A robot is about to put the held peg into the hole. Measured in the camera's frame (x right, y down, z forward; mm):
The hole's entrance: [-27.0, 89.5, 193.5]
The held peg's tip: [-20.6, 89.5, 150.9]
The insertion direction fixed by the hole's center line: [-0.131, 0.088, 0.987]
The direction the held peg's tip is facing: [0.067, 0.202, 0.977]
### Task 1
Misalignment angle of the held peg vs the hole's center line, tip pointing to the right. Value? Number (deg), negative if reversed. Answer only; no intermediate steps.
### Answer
11
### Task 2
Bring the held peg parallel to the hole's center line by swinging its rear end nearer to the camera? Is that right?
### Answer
No
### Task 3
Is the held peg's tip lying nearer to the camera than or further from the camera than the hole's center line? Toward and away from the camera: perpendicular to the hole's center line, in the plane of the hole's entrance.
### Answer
Further
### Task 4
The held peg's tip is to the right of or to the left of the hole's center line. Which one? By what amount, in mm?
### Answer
Right, 1 mm
